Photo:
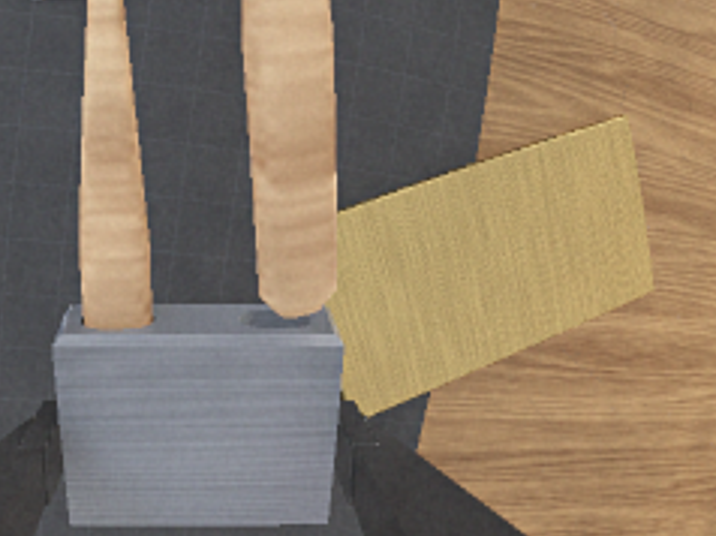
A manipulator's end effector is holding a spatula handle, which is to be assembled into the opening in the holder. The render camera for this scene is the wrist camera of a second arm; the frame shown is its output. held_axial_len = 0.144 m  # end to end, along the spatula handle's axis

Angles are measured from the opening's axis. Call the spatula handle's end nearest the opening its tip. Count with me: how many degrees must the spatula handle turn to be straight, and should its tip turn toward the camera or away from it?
11.1 degrees, toward the camera.
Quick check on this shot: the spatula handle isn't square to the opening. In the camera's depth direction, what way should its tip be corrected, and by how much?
Toward the camera, 11.1°
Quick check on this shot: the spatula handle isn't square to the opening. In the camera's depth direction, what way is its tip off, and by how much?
Away from the camera, 11.1°
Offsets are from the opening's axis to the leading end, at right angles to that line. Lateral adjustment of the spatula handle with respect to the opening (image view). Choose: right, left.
Left
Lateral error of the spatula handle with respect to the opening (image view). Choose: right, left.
Right
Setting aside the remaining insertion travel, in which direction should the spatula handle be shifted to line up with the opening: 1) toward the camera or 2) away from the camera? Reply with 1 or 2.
2
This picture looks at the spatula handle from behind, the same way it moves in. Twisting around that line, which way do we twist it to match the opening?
Clockwise.
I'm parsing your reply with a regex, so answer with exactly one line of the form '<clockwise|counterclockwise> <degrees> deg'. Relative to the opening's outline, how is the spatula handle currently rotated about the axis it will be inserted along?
counterclockwise 16.7 deg
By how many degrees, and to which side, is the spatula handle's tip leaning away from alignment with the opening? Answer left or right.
3.7 degrees, right
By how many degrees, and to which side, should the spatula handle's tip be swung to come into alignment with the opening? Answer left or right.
3.7 degrees, left
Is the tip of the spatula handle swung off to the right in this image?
Yes.
